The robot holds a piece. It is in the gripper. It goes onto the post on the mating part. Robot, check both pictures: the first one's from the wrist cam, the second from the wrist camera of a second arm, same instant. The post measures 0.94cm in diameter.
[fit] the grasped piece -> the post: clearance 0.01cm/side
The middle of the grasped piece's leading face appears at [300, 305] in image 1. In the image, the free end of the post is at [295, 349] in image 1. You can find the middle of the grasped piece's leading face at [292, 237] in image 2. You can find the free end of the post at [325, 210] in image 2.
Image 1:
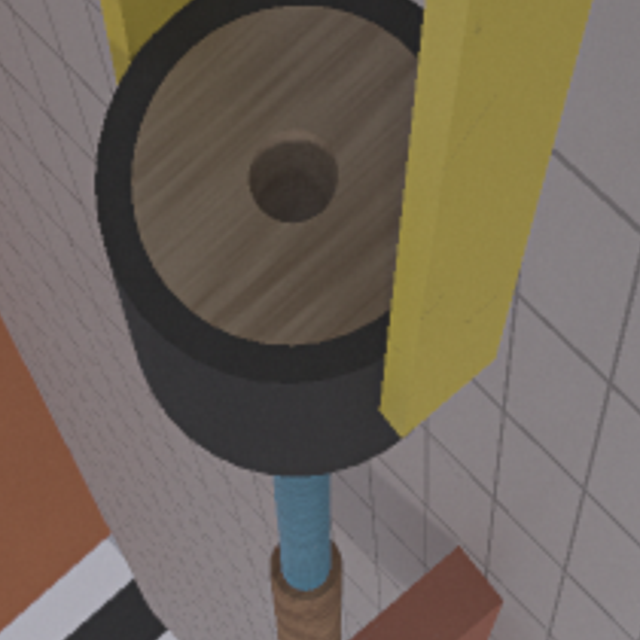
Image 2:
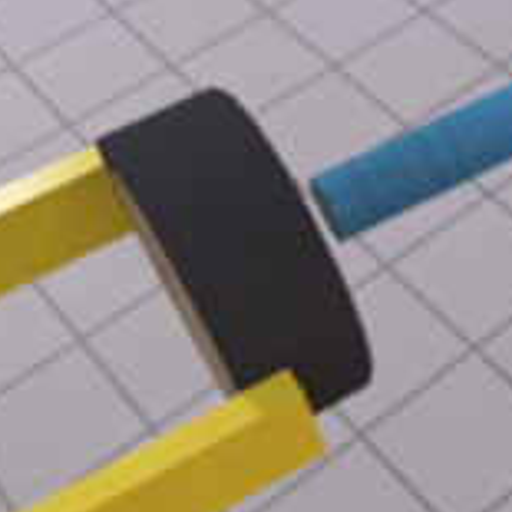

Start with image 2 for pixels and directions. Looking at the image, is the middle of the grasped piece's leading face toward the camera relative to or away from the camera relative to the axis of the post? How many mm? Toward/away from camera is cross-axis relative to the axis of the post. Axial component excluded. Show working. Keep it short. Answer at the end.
Image 2: leading end at [292, 237], post at [325, 210]
Image 1: leading end at [300, 305], post at [295, 349]
Let g be the gap along the axis, d the offset away from image 2's camera, and s the offset downward in image 2
s ≈ 1.3 mm
In image 2 it looks 5.3 mm out along the axis: 0.98 g + 0.17 d = 5.3
In image 1 it looks 0.9 mm across the axis (right is positive): 1.0 d + 0.07 s = 0.9
Solving: g = 5.3 mm, d = 0.8 mm
Final answer: away, 0.8 mm

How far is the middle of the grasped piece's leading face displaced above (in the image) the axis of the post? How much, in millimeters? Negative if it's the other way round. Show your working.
Leading end at [292, 237], post at [325, 210]
Gap along the axis ≈ 5.3 mm
Pushed straight on, it lands at [329, 220]
Its miss has a component of 10.1 px down in the image
Scale that way ≈ 7.76 px/mm
Offset = 10.1 / 7.76 = 1.3 mm
Final answer: -1.3
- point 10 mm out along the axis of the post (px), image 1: [292, 284]
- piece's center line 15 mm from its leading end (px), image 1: [294, 187]
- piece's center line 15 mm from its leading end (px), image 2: [186, 291]
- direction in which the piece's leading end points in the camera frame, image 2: [0.84, -0.46, 0.28]
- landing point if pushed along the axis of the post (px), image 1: [301, 339]
